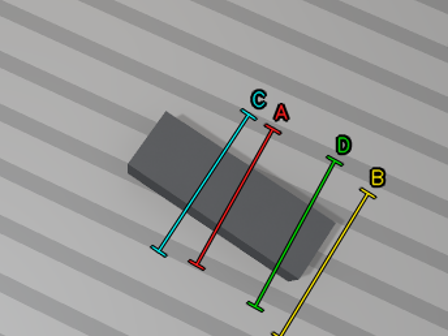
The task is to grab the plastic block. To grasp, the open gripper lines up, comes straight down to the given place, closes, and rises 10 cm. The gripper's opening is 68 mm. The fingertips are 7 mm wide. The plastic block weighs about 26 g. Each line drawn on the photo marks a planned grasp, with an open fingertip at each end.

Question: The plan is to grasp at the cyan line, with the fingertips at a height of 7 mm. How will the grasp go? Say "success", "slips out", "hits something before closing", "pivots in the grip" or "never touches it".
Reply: success
